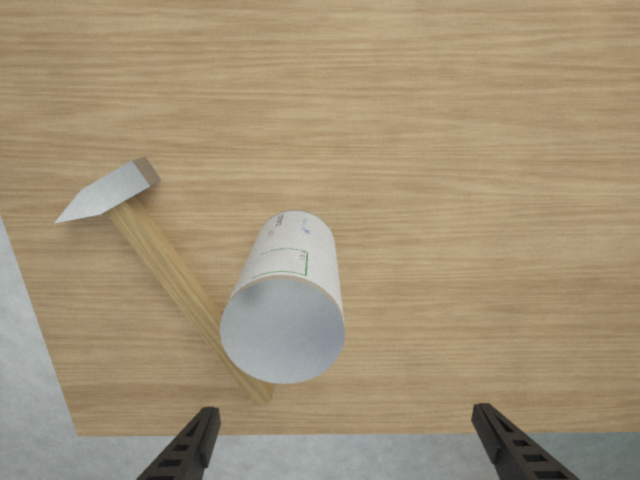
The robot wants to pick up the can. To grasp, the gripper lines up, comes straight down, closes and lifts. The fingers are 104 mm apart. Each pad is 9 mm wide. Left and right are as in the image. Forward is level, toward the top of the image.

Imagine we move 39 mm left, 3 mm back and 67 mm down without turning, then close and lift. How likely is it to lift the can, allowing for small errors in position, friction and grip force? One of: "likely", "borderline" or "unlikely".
likely
